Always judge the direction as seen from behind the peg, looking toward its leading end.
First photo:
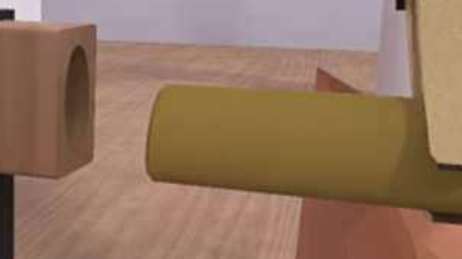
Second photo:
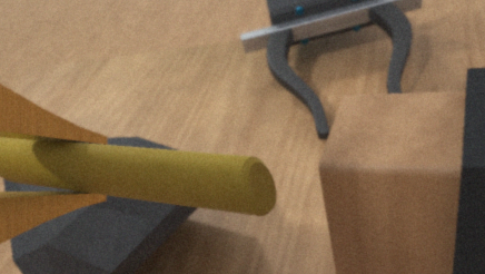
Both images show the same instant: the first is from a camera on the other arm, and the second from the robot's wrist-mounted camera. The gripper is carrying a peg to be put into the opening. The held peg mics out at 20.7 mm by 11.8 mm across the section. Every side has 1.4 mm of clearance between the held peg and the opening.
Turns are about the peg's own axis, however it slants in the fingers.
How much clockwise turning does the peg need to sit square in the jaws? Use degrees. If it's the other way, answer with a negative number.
+25
